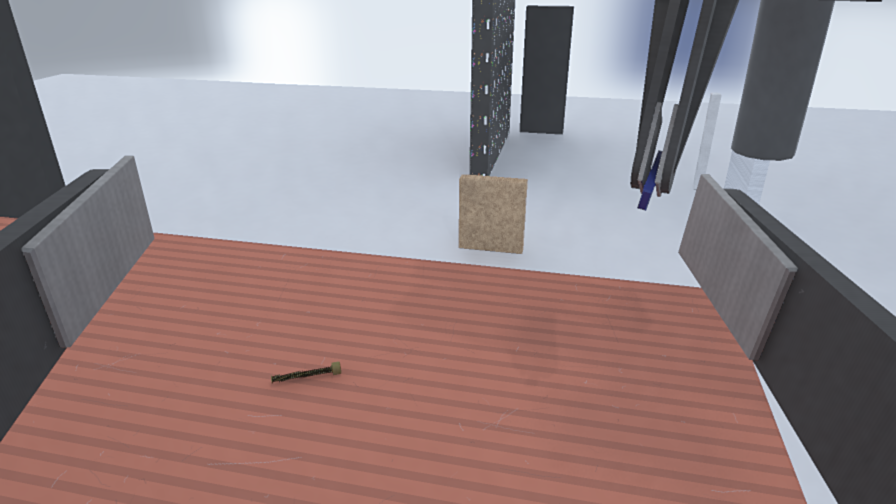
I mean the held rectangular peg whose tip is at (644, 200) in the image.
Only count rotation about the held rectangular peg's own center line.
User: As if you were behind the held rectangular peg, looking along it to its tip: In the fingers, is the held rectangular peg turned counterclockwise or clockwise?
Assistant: counterclockwise
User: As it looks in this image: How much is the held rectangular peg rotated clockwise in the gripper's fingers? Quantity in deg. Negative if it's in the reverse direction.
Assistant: 9.3
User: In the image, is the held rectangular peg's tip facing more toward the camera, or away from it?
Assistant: toward
